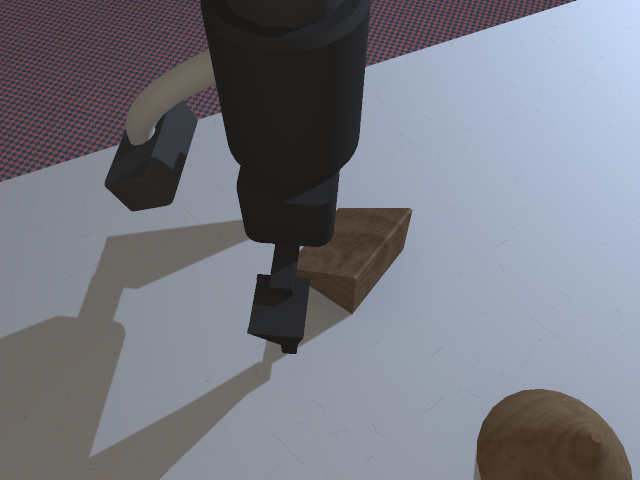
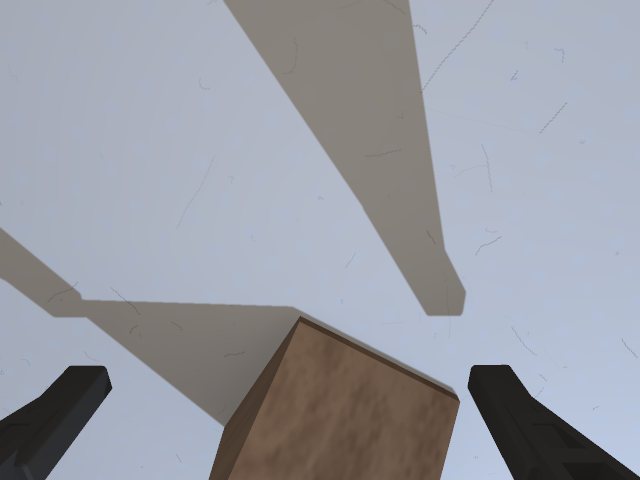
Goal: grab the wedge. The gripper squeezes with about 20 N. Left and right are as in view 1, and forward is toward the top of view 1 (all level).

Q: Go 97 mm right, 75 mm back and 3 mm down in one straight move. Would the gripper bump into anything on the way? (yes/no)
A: yes
